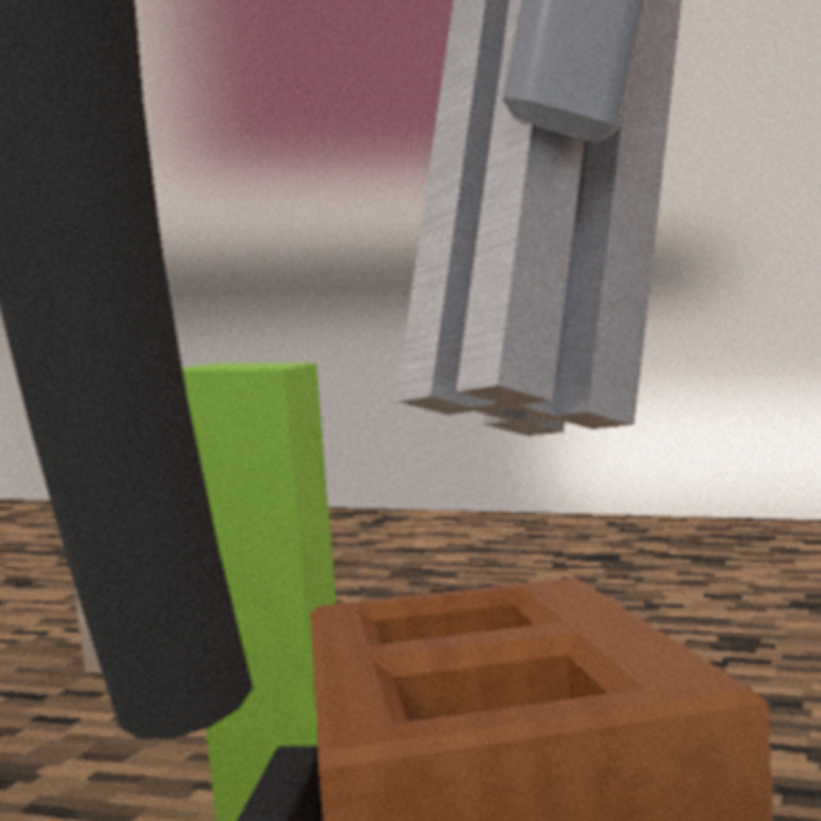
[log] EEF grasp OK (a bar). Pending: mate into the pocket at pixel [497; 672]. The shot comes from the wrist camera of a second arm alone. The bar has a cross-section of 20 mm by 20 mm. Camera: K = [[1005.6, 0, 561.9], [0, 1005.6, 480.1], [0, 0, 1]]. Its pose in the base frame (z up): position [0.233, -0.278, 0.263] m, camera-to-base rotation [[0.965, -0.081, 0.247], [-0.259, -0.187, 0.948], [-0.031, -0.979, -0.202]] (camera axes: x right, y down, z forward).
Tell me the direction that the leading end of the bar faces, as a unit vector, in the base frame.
[-0.23, -0.28, -0.93]
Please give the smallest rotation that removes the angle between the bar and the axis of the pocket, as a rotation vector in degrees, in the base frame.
[10, -13, 1]
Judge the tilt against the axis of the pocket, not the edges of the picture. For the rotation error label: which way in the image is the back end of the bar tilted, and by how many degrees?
Right, 11°
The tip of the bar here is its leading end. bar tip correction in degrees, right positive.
11
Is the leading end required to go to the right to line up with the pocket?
No
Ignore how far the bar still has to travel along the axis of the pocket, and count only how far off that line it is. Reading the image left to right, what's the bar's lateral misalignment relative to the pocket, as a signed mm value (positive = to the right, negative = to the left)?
+3.7 mm
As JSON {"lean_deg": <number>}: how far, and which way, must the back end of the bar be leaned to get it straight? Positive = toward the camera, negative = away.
{"lean_deg": 13}
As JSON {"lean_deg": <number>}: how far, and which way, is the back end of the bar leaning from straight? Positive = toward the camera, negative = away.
{"lean_deg": -13}
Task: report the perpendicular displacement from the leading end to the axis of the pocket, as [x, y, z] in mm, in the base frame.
[-6.1, -11.7, 1.3]
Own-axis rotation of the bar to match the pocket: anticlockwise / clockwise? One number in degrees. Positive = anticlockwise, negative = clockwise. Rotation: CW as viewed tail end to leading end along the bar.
-26
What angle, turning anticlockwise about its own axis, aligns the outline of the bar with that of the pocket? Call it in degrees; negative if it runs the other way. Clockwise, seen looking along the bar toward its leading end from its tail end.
-26
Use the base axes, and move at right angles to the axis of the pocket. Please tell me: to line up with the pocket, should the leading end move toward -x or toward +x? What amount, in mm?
6.1 mm -x
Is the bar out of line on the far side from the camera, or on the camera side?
On the far side from the camera, 12.7 mm.
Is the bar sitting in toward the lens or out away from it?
out
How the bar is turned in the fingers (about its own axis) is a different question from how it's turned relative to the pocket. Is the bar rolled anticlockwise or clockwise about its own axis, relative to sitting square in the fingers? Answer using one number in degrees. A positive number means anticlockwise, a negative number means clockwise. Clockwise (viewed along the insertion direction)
+21
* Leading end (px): (514, 413)
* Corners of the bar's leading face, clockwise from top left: (395, 401), (497, 384), (635, 425), (527, 436)
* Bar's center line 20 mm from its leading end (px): (535, 250)
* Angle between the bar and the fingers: 19°
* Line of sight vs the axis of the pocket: 74°
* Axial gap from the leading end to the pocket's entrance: 27.0 mm
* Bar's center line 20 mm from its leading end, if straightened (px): (502, 239)
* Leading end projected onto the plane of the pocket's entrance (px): (528, 639)
